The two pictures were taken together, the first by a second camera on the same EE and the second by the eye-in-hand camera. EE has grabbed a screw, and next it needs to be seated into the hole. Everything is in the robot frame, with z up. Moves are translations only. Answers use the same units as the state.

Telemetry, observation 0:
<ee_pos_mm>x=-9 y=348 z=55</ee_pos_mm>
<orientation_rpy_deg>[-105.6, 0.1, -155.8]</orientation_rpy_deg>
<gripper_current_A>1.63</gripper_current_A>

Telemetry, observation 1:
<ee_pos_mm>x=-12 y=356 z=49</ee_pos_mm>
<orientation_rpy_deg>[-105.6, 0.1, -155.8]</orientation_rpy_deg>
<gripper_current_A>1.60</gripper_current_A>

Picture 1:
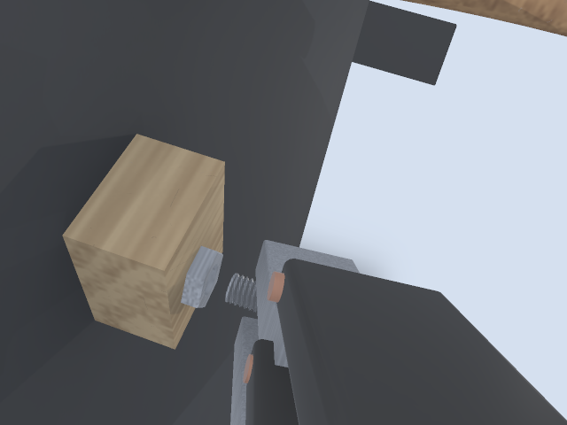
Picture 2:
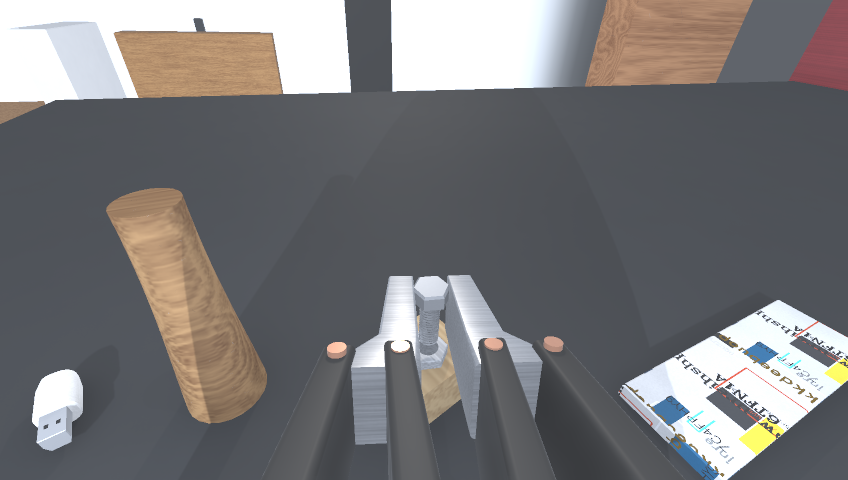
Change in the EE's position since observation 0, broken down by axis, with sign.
x=-3 y=8 z=-6
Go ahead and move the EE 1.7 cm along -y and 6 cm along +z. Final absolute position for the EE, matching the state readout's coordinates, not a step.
x=-12 y=339 z=109
